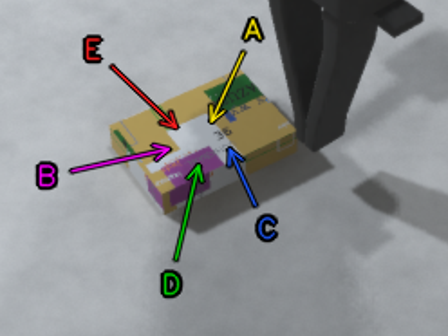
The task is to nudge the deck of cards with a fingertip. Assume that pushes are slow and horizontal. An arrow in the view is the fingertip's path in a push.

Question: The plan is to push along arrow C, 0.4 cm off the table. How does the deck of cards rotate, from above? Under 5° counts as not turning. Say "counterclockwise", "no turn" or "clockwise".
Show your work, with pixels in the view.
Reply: The push goes from (255, 205) to (229, 149).
In the view, it goes mostly up.
The center of mass is at (203, 138). Projected to the push's height, it's at (203, 144).
The push's line passes right of the center of mass.
Pushing up, right of the center of mass, turns it counterclockwise.
Answer: counterclockwise
